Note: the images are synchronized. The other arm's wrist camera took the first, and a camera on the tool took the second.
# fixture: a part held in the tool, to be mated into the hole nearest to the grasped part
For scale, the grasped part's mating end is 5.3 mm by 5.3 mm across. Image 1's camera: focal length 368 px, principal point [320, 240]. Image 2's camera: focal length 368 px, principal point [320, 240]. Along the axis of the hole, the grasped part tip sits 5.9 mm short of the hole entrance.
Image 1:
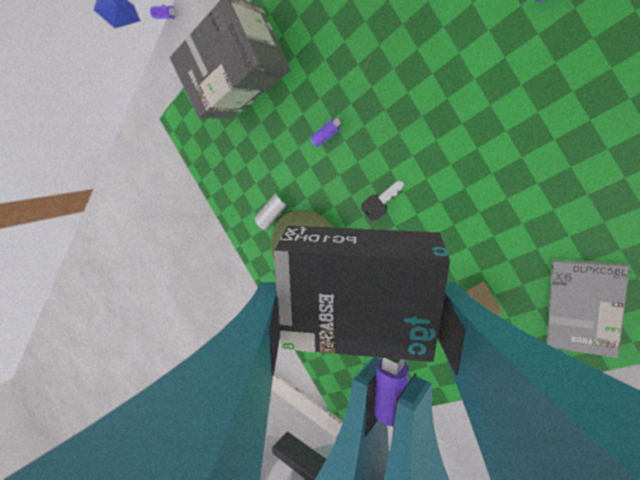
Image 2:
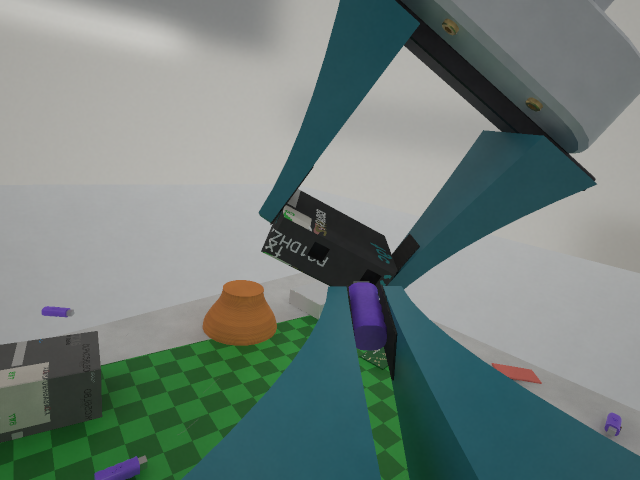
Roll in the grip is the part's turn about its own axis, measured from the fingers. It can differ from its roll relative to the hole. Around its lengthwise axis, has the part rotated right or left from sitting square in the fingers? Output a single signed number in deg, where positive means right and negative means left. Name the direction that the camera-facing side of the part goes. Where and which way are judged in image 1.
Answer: 0.0
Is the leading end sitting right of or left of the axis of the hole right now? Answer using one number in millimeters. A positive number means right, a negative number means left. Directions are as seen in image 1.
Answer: -3.5
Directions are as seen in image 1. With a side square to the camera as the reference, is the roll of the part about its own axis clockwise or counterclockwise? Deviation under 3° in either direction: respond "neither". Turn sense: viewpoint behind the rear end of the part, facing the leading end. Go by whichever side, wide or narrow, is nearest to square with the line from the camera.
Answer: counterclockwise
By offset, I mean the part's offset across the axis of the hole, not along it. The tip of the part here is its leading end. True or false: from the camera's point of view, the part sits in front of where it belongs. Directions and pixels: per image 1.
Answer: False
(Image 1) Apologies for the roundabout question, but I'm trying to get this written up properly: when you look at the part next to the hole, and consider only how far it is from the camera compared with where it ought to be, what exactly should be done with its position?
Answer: Move it closer to the camera
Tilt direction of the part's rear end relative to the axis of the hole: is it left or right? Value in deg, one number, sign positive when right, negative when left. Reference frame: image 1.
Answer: +0.5
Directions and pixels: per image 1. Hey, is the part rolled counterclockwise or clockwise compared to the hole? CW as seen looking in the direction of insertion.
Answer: counterclockwise
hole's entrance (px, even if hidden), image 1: [406, 347]
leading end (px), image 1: [393, 356]
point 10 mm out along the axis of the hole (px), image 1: [403, 370]
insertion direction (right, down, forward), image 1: [-0.01, -0.90, -0.43]
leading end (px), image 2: [361, 287]
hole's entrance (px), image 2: [370, 278]
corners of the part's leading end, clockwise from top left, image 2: [353, 280], [369, 280], [368, 293], [353, 293]
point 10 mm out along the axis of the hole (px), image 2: [373, 293]
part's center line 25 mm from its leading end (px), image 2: [368, 331]
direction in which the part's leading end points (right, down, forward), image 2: [0.02, -0.38, 0.92]
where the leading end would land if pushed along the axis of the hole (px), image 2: [359, 279]
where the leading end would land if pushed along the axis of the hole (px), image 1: [395, 342]
